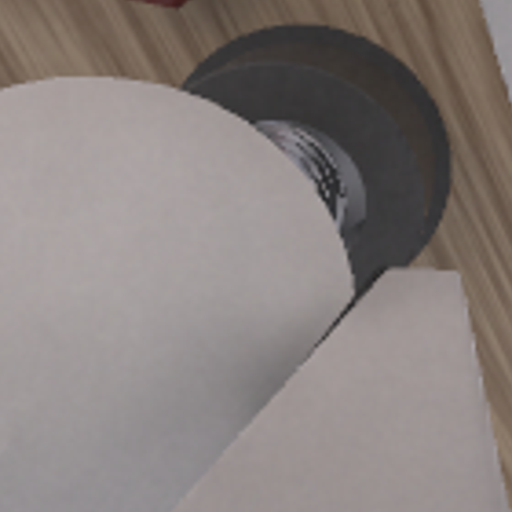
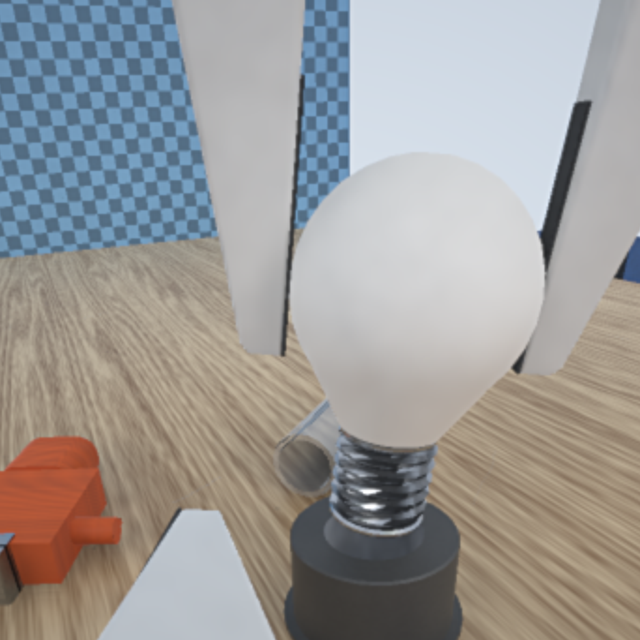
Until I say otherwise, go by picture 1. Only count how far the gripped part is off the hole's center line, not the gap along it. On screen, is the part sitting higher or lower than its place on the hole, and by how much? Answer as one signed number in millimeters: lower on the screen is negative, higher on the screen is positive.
+2.2 mm
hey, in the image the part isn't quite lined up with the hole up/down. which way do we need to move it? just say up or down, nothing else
down
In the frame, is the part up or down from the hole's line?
It's up from the line in the frame.
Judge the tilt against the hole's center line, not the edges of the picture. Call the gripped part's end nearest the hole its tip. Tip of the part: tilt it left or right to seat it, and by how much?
Left by 7°
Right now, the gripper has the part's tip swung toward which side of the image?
Right
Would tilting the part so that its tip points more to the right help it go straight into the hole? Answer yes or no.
no
